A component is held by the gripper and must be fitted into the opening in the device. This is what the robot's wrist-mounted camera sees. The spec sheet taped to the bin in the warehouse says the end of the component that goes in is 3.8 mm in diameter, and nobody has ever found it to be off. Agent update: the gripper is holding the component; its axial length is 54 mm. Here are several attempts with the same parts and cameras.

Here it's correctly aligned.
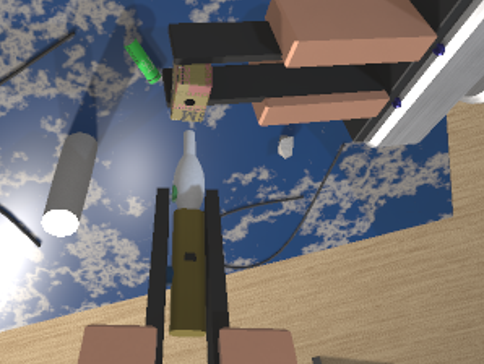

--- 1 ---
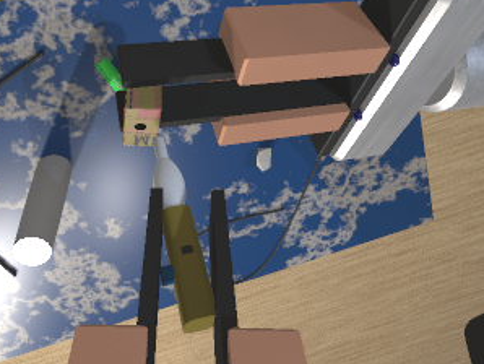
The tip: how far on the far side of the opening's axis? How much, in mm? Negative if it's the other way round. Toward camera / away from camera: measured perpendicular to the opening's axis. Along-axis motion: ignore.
2
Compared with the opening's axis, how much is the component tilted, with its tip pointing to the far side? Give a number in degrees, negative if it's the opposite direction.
6
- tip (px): [158, 140]
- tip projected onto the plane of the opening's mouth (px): [158, 130]

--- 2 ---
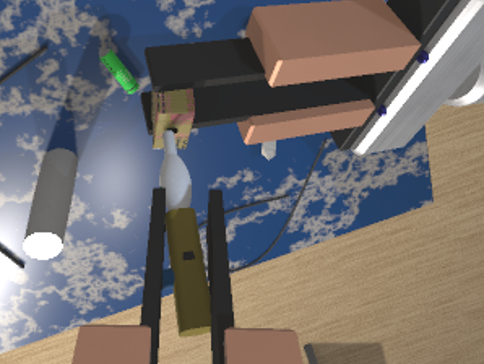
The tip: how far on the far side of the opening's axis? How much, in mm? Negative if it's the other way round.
0
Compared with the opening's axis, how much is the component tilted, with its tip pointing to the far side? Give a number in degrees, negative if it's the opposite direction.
0
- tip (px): [167, 133]
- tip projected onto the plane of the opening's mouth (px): [167, 130]

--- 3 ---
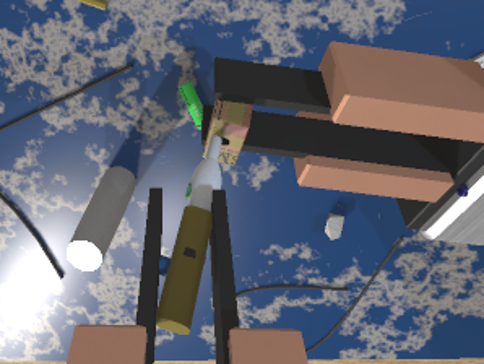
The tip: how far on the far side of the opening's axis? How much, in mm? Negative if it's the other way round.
-1
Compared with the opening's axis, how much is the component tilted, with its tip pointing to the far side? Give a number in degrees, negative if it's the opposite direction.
-2
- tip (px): [216, 139]
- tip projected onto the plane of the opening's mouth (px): [216, 138]

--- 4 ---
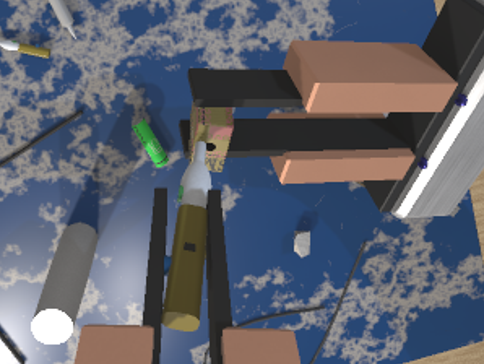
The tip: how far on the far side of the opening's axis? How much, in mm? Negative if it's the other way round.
-1
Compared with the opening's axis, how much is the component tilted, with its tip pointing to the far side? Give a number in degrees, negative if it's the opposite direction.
0
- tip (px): [200, 144]
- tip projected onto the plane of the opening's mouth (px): [200, 144]

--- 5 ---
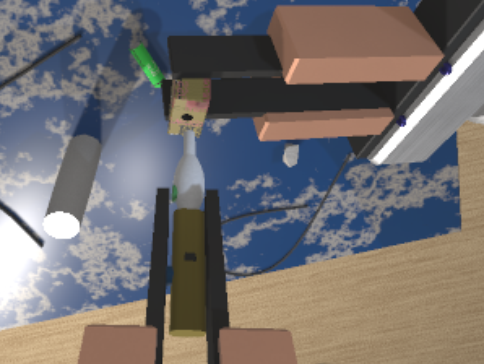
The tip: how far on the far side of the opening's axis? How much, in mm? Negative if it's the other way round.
-2
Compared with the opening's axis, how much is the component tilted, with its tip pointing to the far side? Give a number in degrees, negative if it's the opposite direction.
0
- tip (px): [189, 133]
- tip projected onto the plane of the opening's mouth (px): [190, 115]

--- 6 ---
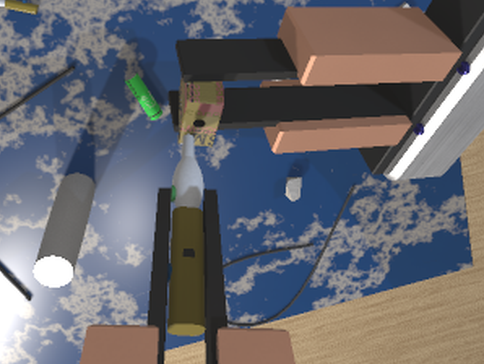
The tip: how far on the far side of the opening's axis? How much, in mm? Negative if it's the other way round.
7
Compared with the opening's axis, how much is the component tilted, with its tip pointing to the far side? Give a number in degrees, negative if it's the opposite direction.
0
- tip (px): [188, 137]
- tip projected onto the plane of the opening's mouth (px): [188, 137]

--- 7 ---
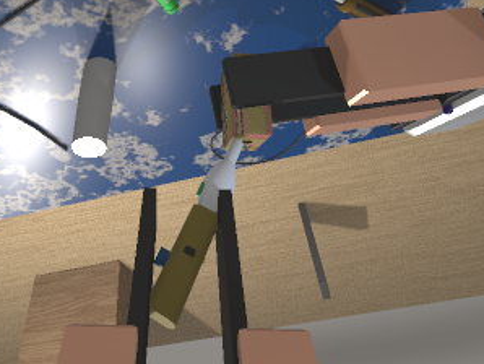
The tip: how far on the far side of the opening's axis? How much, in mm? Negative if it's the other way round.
-5
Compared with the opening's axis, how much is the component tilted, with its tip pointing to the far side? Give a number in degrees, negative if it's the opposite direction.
22
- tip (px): [237, 142]
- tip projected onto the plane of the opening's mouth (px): [237, 138]
